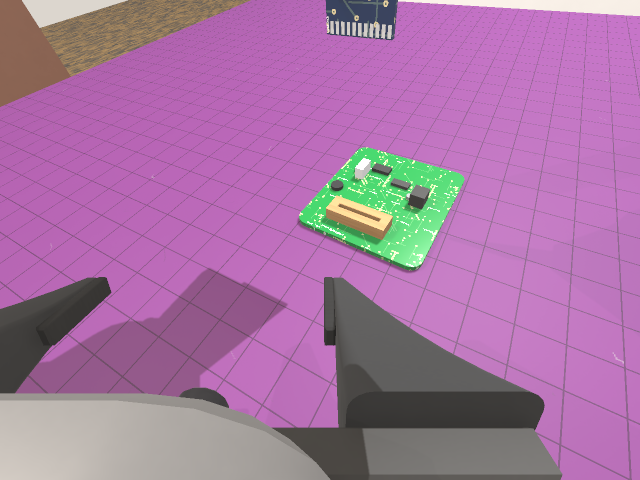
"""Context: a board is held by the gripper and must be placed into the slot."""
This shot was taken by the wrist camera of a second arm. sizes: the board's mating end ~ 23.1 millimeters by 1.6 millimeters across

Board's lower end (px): [359, 36]
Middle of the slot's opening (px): [358, 212]
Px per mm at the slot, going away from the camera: 1.4
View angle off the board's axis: 76°
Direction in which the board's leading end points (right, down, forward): [0.06, 0.68, 0.73]
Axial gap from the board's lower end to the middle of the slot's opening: 79.0 mm
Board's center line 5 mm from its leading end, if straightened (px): [359, 18]
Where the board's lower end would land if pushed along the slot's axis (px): [354, 210]
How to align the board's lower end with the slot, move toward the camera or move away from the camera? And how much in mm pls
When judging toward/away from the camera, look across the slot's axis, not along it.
Toward, 0.8 mm
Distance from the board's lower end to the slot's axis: 2.1 mm
